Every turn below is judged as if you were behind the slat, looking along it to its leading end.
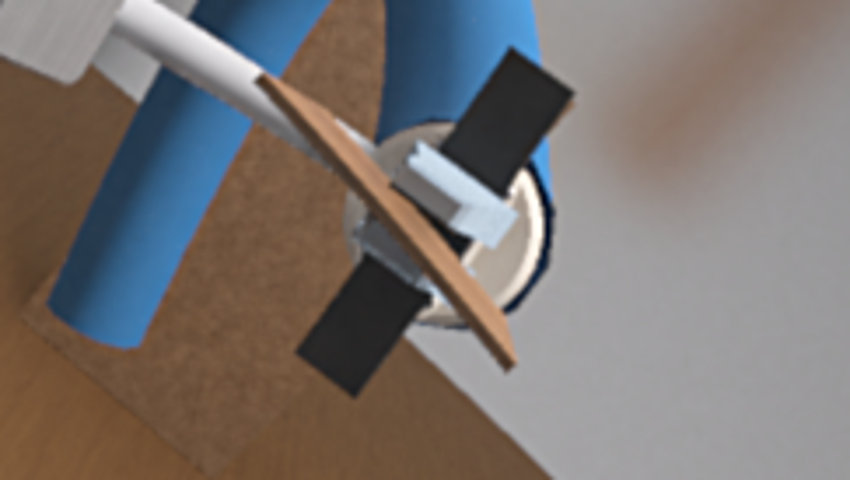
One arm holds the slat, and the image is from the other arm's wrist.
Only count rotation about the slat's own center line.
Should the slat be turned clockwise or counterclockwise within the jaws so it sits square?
Clockwise
